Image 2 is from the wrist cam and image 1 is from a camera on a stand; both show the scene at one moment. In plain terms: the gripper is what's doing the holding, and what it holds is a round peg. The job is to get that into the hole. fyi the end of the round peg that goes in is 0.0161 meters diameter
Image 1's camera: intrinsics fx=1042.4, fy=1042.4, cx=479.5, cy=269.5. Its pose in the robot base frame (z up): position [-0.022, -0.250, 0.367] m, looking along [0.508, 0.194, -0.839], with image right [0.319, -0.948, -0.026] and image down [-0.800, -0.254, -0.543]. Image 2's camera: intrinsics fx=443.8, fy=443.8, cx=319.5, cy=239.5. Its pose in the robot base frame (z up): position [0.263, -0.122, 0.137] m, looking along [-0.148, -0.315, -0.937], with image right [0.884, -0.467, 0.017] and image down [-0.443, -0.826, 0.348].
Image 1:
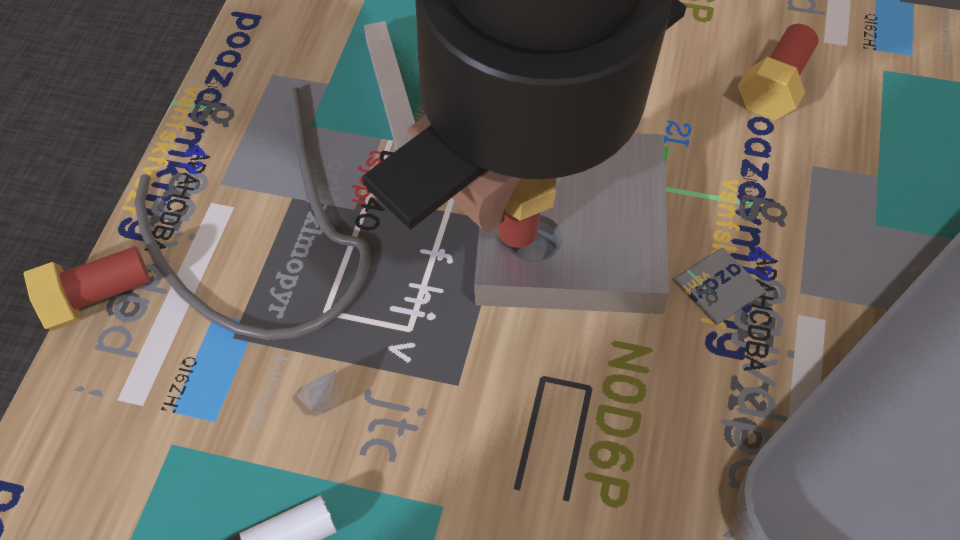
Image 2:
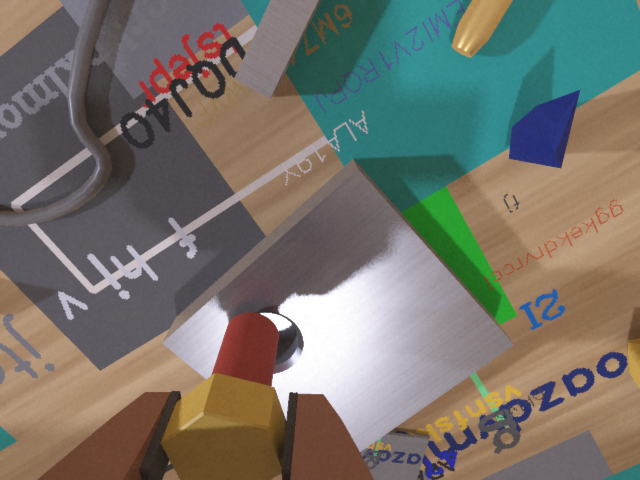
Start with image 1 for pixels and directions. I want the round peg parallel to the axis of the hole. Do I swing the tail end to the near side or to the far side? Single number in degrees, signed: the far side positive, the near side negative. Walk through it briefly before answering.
Tip at [517, 230]
30 mm back along its center line: [521, 191]
If it were straight, that would be at [518, 185]
The difference has a component of 5.4 px to the near side
At about 2.08 px/mm, that's 5.4 / 2.08 = 2.6 mm
Its tail end leans asin(2.6 / 30) = 5° that way, so its tip points to the far side
Final answer: 5
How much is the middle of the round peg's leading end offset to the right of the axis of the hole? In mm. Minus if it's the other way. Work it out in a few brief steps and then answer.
Tip at [517, 230], hole at [533, 237]
Gap along the axis ≈ 3.2 mm
Pushed straight in, it lands at [517, 235]
Its miss has a component of 16.2 px left
Scale that way ≈ 2.44 px/mm
Offset = 16.2 / 2.44 = 6.6 mm
Final answer: -6.6
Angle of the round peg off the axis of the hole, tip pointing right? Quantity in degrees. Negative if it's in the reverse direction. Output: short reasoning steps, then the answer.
Tip at [517, 230]
30 mm back along its center line: [521, 191]
If it were straight, that would be at [518, 185]
The difference has a component of 4.1 px right
At about 2.62 px/mm, that's 4.1 / 2.62 = 1.6 mm
Its tail end leans asin(1.6 / 30) = 3° that way, so its tip points left
Final answer: -3
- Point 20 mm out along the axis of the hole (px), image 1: [534, 208]
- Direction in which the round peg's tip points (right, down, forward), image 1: [-0.02, 0.47, 0.88]
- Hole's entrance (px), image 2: [266, 343]
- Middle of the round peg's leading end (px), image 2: [252, 334]
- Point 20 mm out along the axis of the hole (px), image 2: [259, 384]
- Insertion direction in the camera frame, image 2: [-0.02, -0.35, 0.94]
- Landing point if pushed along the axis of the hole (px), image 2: [253, 328]
